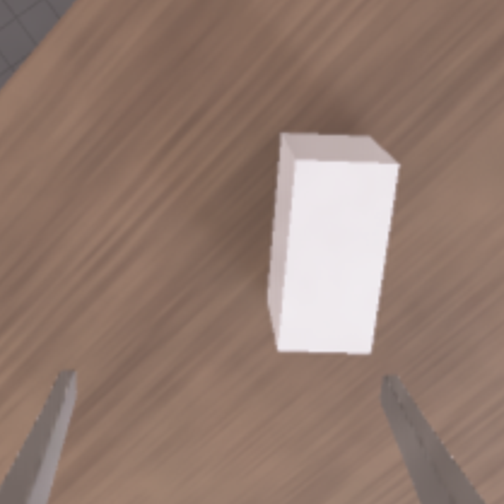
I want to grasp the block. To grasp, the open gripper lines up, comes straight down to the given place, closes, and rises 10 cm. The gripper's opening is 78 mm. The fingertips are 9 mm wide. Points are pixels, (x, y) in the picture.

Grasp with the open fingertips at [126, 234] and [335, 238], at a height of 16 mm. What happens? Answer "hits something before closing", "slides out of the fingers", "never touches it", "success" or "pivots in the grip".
hits something before closing
